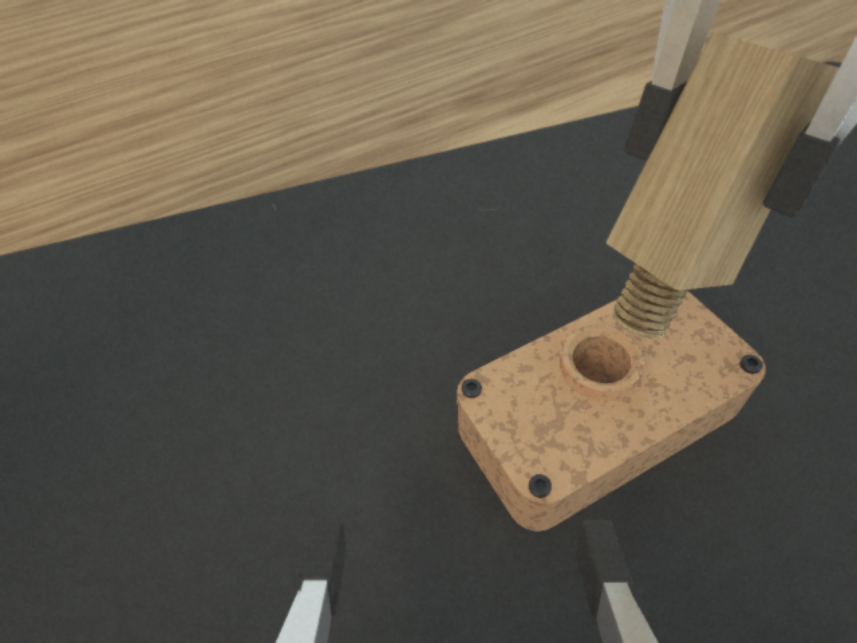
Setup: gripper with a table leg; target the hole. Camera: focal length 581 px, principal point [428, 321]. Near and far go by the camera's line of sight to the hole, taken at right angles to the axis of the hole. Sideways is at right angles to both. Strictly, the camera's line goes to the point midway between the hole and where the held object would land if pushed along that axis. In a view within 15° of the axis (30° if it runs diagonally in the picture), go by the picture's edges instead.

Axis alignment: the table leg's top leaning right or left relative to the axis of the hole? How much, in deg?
7 degrees right

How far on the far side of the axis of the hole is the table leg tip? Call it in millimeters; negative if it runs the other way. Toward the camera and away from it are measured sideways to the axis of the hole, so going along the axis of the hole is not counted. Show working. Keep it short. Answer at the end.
Leading end at [637, 323], hole at [602, 355]
Gap along the axis ≈ 12.5 mm
Pushed straight in, it lands at [628, 348]
Its miss has a component of 14.7 px to the far side
Scale that way ≈ 2.65 px/mm
Offset = 14.7 / 2.65 = 5.5 mm
Final answer: 5.5

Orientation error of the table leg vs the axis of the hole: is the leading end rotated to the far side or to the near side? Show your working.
If it were straight, the table leg would be seen about 41° from end-on
It's seen about 66° from end-on
Its top leans 66 - 41 = 25° to the far side, so its leading end points to the near side
Final answer: Near side

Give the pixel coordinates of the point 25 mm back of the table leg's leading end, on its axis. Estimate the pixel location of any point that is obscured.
[677, 244]

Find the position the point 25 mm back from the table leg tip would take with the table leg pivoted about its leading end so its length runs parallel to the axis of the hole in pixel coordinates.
[660, 261]

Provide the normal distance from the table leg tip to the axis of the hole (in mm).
8.4
